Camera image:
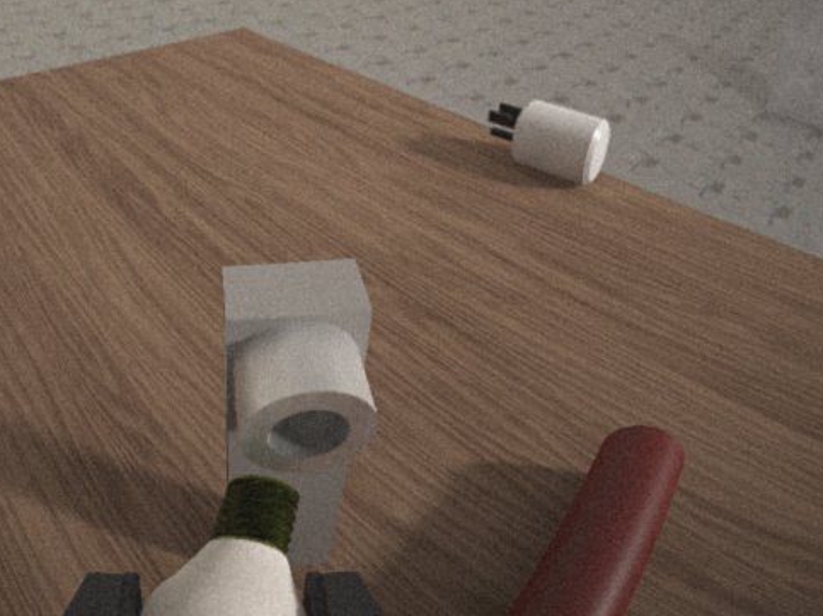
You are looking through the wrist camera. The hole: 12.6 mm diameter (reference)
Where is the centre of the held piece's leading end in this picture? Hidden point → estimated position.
(263, 490)

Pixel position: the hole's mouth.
(309, 435)

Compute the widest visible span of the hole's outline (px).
84 px

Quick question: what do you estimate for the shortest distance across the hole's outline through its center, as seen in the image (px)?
46 px

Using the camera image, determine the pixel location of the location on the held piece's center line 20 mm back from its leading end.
(233, 600)

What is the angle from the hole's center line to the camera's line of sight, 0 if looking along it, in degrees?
53 deg

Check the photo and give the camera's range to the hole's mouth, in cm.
10.8 cm

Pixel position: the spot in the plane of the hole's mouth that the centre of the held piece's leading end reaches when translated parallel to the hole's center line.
(262, 476)

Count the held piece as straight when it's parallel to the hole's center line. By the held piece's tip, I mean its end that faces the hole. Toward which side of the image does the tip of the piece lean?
Right

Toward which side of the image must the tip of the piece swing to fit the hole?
Left

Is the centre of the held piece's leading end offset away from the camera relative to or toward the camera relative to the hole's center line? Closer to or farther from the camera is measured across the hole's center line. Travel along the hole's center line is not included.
Away

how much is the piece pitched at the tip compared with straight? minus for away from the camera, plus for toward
+4°

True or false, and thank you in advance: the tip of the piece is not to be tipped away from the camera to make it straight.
False

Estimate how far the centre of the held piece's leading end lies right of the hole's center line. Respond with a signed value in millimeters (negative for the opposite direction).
-8.0

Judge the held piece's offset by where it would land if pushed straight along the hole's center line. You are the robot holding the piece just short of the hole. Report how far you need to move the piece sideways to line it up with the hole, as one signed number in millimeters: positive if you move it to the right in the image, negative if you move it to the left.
+8.0 mm
